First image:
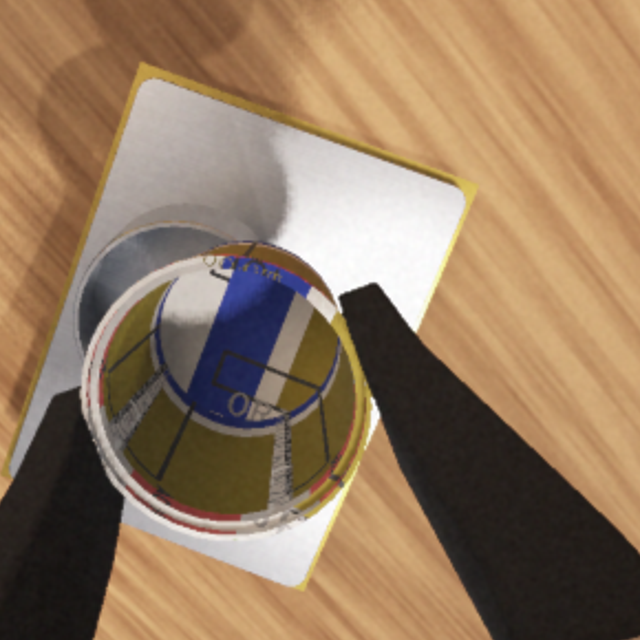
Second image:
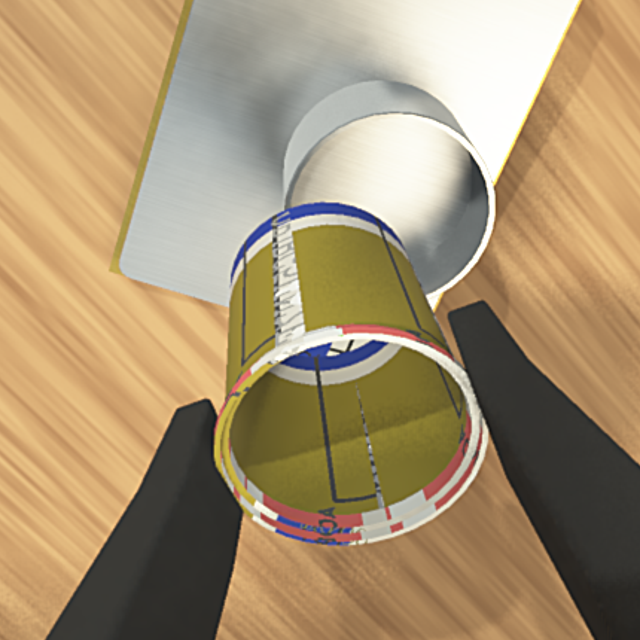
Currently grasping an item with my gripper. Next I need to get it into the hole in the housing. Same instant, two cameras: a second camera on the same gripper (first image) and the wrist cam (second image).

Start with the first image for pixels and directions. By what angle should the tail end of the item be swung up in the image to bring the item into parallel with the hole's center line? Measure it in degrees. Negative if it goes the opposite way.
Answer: -4

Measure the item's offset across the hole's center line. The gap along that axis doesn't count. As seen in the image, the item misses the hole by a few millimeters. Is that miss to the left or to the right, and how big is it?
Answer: To the right, 19.0 mm

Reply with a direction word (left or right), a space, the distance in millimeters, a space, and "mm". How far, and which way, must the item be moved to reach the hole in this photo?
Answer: left 19.0 mm

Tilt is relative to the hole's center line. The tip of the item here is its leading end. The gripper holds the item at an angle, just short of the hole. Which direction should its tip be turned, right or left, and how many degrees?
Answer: Left, 3 degrees

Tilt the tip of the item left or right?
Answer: Left

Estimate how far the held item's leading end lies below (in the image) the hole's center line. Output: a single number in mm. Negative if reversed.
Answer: -5.9

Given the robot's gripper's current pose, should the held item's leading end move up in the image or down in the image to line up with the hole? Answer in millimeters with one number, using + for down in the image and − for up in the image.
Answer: +5.9

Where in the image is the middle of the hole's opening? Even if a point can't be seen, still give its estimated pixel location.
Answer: (176, 324)

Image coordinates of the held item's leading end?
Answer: (247, 333)

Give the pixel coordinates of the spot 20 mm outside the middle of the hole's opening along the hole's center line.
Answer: (168, 346)

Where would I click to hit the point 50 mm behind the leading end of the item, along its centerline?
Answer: (227, 389)

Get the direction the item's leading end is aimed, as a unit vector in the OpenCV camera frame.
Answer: [0.16, -0.11, 0.98]

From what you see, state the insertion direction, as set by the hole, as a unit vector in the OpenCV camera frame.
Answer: [0.11, -0.18, 0.98]

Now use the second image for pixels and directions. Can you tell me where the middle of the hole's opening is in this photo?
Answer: (389, 215)

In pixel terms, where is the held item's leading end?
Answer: (320, 283)

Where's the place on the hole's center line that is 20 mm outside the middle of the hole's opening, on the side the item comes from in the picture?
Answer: (399, 247)

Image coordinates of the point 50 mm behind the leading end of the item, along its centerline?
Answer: (347, 421)

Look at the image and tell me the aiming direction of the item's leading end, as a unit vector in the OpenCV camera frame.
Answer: [-0.06, -0.50, 0.87]

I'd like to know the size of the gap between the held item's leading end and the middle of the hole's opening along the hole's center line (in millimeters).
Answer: 27.0 mm

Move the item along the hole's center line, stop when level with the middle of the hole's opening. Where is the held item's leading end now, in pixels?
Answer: (316, 237)

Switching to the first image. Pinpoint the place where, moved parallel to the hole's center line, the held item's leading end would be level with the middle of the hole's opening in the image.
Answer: (249, 304)

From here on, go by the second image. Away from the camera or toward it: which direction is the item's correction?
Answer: Toward the camera.

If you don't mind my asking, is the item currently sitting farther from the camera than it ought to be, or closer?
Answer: farther
